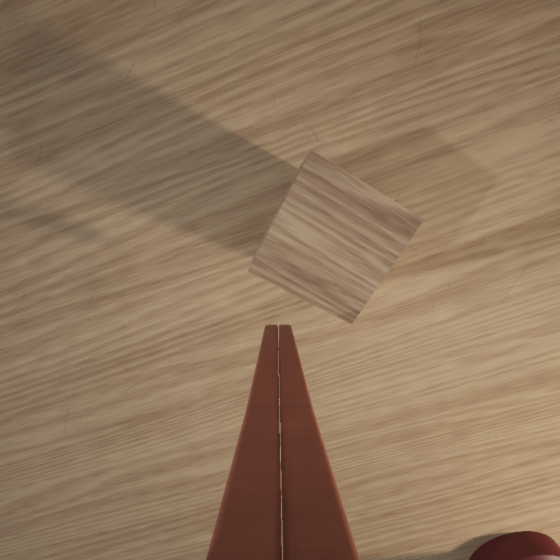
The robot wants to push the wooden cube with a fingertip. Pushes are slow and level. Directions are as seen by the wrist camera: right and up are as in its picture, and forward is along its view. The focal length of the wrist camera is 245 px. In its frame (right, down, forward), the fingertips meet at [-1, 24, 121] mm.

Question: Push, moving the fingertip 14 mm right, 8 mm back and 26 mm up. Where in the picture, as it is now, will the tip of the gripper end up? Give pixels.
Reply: [308, 276]

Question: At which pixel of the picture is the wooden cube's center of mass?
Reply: [322, 237]

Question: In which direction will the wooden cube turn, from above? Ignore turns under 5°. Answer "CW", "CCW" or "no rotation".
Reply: no rotation

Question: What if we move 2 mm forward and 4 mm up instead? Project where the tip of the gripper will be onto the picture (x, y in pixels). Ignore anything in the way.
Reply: [278, 320]

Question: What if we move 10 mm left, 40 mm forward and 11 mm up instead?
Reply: [263, 299]

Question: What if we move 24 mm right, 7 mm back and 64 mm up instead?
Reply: [328, 193]

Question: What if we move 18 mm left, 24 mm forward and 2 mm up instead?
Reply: [247, 317]
